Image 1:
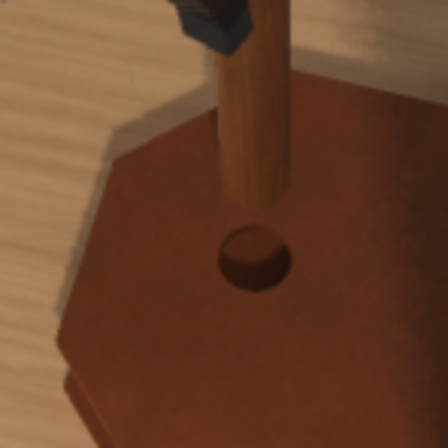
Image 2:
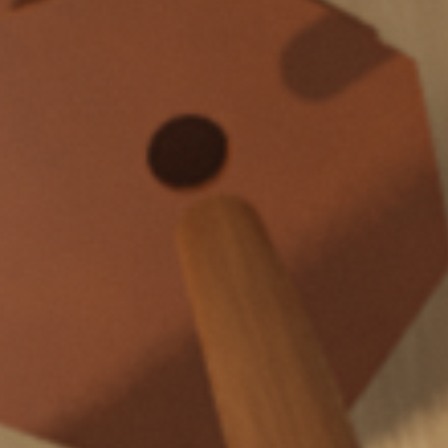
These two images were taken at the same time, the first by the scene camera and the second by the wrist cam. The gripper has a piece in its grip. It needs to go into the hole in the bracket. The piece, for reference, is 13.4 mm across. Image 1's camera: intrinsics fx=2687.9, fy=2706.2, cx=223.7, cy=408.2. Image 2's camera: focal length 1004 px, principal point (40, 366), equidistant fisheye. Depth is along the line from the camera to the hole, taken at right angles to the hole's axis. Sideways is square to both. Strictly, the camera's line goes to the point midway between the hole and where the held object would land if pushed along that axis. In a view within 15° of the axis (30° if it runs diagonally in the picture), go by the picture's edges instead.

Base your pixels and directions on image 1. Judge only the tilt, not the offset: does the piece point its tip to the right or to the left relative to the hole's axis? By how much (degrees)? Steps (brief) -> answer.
Tip at (255, 183)
50 mm back along its center line: (252, 51)
If it were straight, that would be at (253, 50)
The difference has a component of 0.6 px to the left
At about 5.68 px/mm, that's 0.6 / 5.68 = 0.1 mm
Its back end leans asin(0.1 / 50) = 0° that way
Final answer: 0°

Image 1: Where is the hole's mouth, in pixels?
(255, 258)

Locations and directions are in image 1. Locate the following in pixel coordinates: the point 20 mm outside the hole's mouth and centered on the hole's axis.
(254, 213)

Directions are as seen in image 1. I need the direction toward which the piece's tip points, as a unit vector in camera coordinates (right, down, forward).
[0.02, 0.39, 0.92]

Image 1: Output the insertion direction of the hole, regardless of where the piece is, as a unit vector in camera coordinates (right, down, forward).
[0.02, 0.39, 0.92]

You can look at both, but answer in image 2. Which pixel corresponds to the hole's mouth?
(189, 154)

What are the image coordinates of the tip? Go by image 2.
(218, 231)

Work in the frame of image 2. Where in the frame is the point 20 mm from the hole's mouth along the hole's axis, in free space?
(205, 198)

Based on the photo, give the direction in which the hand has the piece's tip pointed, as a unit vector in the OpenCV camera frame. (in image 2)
[0.00, -0.54, 0.84]

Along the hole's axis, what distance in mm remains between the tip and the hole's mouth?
32.3 mm

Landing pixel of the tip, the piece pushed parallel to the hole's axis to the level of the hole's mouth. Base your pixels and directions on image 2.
(190, 155)

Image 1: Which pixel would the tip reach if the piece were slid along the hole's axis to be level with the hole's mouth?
(256, 257)
